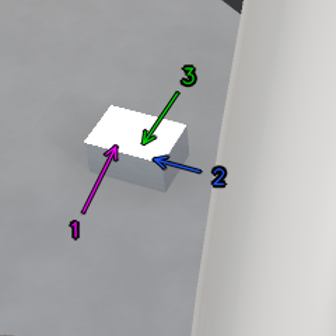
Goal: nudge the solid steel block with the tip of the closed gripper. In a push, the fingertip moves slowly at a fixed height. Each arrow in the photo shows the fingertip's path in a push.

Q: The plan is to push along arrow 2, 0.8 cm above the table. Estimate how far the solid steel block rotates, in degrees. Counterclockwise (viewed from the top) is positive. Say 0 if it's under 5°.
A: 0
